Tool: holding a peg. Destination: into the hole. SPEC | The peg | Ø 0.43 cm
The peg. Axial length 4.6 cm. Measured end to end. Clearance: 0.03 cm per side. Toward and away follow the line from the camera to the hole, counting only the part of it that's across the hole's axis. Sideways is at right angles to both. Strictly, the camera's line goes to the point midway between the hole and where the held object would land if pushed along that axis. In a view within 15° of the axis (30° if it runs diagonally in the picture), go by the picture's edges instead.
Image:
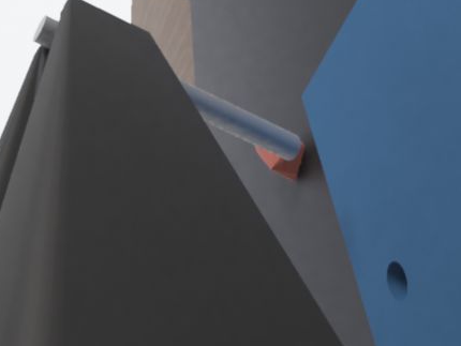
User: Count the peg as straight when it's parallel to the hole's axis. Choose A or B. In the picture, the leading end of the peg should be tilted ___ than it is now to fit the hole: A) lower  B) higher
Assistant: B
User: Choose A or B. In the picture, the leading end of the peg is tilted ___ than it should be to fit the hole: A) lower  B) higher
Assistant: A
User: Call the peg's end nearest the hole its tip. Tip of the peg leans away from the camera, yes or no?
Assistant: Yes
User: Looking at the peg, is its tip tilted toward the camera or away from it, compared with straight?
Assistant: away
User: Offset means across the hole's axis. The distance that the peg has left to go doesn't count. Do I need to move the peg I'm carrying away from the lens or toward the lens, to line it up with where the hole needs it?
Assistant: I need to move it toward the lens.
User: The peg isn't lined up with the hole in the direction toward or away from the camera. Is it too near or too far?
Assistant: Too far
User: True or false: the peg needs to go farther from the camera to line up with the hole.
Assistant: False
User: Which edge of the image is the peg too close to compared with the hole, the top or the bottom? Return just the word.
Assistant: top
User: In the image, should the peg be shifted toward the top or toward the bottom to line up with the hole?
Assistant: Toward the bottom
